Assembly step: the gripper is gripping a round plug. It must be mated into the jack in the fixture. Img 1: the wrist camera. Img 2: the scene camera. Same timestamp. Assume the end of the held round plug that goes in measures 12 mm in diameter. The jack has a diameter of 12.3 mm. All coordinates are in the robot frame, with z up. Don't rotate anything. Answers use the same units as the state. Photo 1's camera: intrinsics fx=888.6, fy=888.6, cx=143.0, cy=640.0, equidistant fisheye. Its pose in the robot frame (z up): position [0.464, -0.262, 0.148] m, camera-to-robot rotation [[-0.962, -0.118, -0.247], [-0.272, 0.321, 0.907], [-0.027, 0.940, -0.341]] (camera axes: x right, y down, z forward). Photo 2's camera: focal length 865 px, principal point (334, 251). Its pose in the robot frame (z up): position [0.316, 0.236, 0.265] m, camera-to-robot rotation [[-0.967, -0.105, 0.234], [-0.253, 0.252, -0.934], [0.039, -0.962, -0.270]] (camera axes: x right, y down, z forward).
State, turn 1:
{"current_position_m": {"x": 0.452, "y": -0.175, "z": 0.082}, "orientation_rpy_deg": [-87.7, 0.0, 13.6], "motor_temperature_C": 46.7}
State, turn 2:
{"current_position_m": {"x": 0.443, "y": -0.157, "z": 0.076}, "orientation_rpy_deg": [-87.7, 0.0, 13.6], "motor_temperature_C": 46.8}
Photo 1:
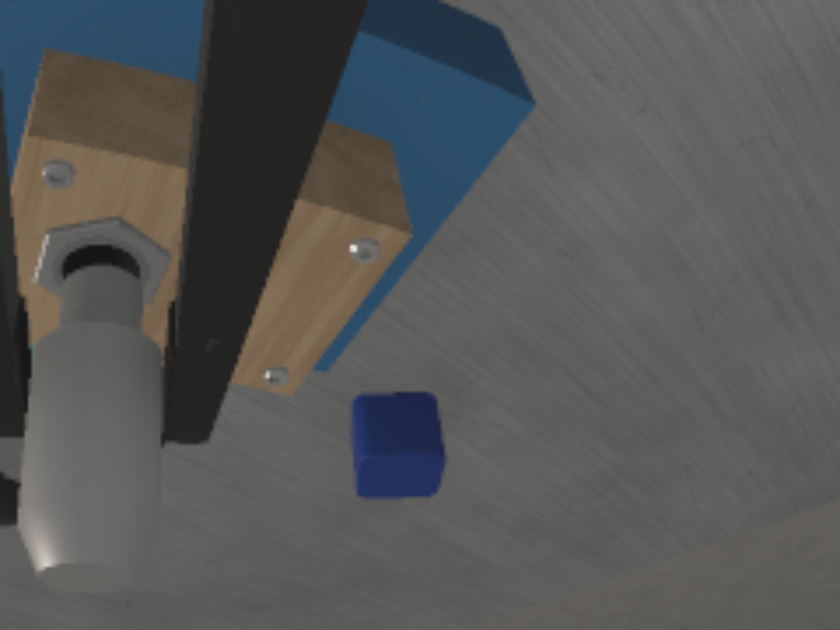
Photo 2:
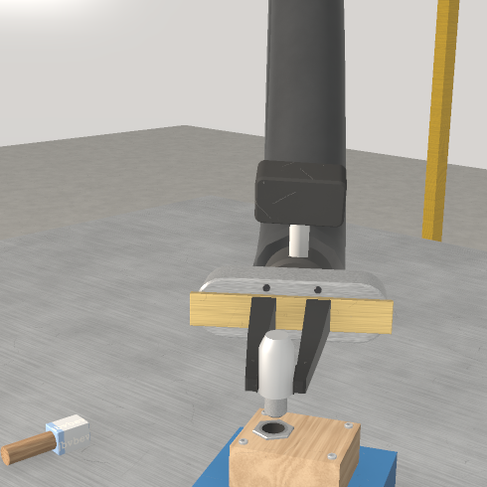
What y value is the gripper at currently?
-0.157
